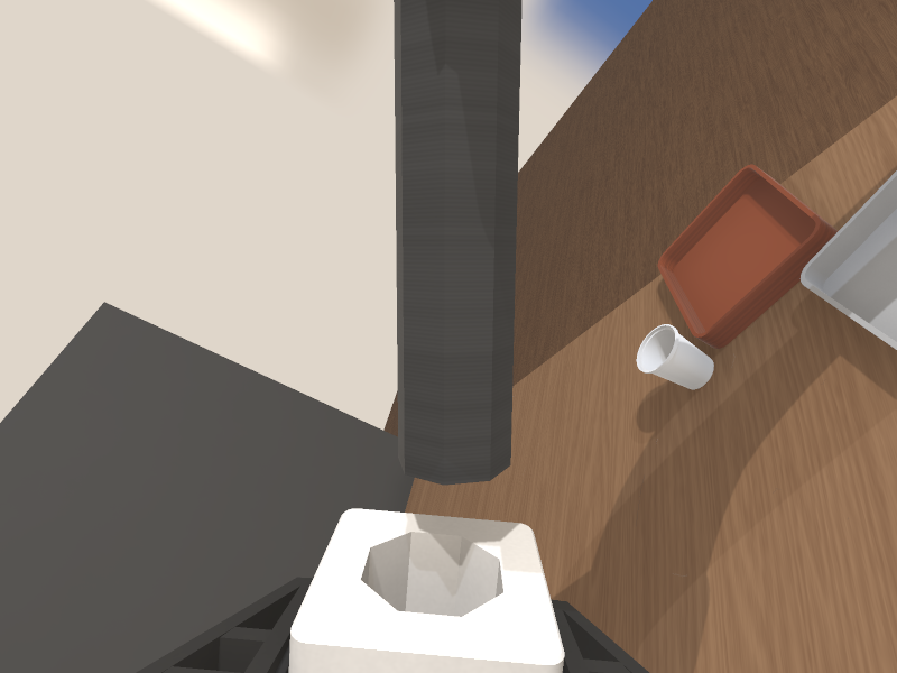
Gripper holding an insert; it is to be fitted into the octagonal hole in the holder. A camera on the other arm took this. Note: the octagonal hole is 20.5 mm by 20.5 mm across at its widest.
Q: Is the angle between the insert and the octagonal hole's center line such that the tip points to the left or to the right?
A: right
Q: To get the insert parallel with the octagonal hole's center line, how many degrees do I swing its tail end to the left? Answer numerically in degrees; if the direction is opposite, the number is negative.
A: -4
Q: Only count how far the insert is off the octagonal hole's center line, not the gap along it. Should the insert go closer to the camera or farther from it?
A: Closer
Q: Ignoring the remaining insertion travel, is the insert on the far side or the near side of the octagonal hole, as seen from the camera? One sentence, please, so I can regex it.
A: It is on the far side.
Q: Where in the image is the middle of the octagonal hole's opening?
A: (433, 568)
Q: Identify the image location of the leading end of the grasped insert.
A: (453, 461)
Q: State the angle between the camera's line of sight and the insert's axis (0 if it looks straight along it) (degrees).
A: 68°
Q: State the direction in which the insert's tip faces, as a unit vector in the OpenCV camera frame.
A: [-0.01, 0.99, 0.16]
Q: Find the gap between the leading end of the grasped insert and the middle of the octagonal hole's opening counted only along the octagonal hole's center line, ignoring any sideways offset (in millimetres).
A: 12 mm
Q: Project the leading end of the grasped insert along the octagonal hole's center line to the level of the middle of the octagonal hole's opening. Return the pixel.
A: (447, 528)
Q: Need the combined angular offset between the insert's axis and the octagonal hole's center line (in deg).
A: 4°
